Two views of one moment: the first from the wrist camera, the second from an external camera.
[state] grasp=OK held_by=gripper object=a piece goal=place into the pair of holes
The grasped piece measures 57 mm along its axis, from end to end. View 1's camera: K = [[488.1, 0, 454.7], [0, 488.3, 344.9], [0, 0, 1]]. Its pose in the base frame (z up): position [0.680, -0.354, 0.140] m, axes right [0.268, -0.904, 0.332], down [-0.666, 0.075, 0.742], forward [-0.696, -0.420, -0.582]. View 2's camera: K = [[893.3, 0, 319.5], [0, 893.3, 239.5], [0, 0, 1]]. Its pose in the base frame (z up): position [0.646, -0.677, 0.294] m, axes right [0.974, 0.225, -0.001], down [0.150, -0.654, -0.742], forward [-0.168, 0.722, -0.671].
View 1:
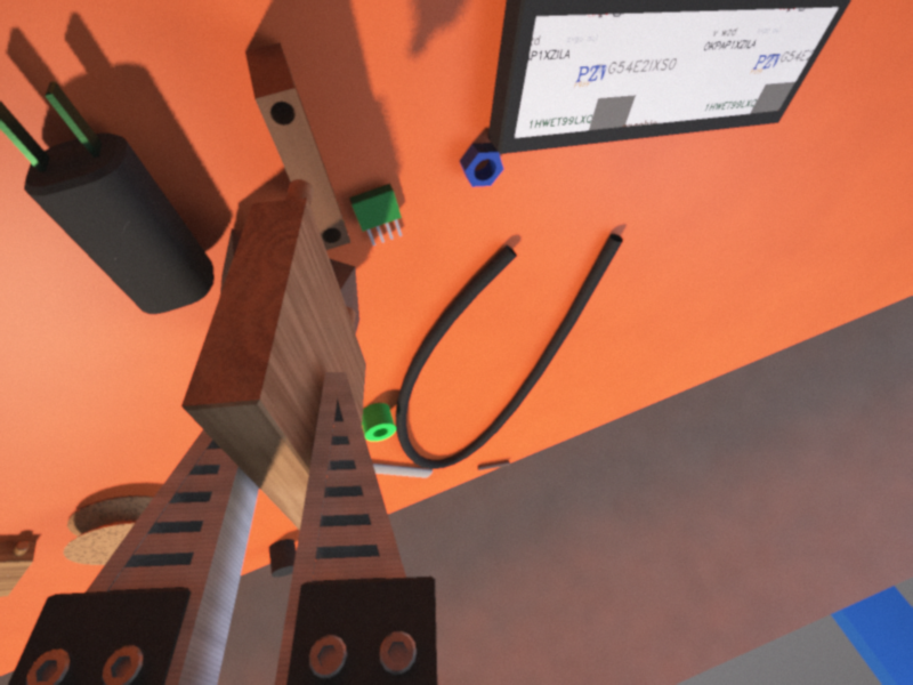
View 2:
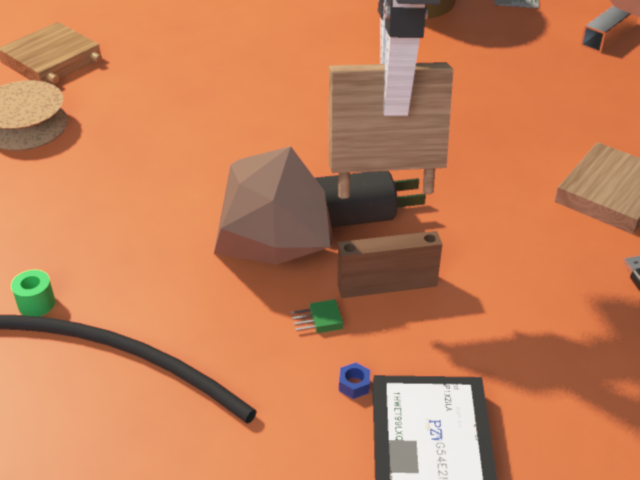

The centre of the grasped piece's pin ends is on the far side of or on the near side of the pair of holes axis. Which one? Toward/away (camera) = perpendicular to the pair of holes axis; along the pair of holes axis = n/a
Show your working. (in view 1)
View 1: leading end at [326, 257], pair of holes at [310, 181]
View 2: leading end at [386, 194], pair of holes at [390, 243]
Let g be the gap along the axis, d the offset away from view 1's camera, and s the offset to the right in view 1
s ≈ -1.2 mm
In view 1 it looks 17.1 mm out along the axis: 0.53 g + 0.85 d + 0.01 s = 17.1
In view 2 it looks 20.8 mm out along the axis: 0.74 g - 0.12 d - 0.66 s = 20.8
Solving: g = 27.5 mm, d = 3.0 mm
Answer: far side
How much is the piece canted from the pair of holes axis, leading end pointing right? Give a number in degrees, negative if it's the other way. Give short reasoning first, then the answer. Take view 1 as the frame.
Leading end at [326, 257]
50 mm back along its center line: [293, 449]
If it were straight, that would be at [377, 438]
The difference has a component of 83.4 px left
At about 5.96 px/mm, that's 83.4 / 5.96 = 14.0 mm
Its rear end leans asin(14.0 / 50) = 16° that way, so its leading end points right
Answer: 16
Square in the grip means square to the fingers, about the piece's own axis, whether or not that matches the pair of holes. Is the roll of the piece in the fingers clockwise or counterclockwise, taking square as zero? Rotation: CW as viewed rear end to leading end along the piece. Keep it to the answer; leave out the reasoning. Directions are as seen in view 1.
counterclockwise
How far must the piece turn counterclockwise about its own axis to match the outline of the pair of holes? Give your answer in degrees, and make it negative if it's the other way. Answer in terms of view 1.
2
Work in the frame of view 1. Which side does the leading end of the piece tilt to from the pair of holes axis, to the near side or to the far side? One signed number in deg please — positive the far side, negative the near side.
1
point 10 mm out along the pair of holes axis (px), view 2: [391, 226]
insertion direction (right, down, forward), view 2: [0.00, 0.74, 0.67]
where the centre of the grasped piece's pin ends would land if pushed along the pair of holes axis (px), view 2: [383, 241]
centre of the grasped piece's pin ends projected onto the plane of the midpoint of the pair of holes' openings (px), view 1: [308, 192]
